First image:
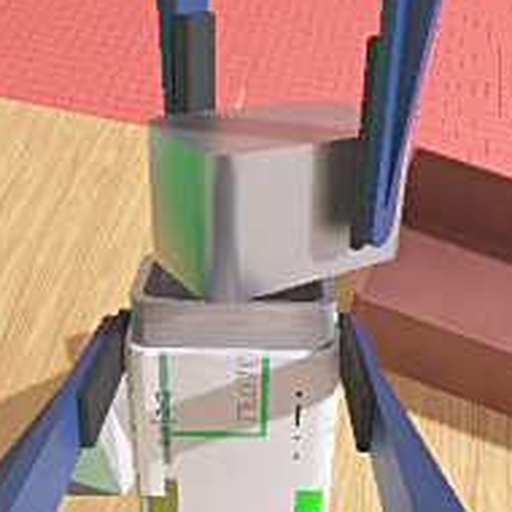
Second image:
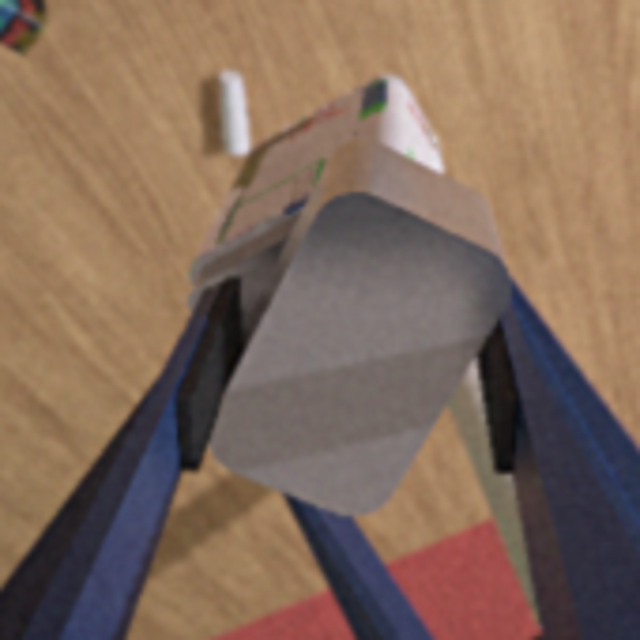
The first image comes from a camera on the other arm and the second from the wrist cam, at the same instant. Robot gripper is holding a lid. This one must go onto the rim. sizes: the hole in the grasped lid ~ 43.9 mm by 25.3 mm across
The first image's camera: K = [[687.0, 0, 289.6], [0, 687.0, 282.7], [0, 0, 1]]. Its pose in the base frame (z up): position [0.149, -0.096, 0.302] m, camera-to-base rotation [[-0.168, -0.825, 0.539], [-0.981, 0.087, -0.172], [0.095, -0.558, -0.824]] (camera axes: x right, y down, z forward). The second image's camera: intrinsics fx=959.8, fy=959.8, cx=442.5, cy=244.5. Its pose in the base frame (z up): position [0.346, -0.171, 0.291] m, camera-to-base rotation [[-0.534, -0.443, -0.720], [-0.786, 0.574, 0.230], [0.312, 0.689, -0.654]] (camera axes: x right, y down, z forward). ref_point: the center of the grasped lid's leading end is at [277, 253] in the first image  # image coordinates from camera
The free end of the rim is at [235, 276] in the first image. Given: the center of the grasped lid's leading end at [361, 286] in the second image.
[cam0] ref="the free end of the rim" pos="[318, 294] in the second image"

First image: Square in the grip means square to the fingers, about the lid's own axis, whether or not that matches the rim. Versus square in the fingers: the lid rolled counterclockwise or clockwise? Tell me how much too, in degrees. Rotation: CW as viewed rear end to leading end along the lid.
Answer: clockwise, 26°

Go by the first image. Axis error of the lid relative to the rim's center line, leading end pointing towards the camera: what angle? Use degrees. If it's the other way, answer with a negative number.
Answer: 0

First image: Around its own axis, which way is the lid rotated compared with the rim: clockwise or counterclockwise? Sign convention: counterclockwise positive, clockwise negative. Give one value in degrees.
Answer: +33

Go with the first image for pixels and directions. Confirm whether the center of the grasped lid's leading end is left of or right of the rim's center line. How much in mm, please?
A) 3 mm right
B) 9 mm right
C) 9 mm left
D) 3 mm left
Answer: B

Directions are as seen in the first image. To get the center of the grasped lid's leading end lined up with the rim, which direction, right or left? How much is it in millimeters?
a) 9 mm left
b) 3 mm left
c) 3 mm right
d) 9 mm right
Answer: a

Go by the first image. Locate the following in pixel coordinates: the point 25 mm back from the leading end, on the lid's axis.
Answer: [282, 136]

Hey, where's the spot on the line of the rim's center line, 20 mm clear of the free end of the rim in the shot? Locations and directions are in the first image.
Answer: [236, 188]

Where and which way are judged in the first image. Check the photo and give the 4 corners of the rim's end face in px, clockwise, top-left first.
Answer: [145, 251], [328, 256], [338, 305], [126, 300]

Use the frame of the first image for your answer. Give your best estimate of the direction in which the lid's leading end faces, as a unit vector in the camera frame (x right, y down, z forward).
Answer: [-0.04, 0.89, 0.45]

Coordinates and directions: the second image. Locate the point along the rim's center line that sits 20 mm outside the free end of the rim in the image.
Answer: [308, 346]

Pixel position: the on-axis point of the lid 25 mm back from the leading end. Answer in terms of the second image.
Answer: [356, 356]

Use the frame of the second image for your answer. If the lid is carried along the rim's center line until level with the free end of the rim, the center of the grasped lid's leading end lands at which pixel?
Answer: [362, 272]

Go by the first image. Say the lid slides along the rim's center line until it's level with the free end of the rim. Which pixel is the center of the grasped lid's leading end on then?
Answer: [276, 278]
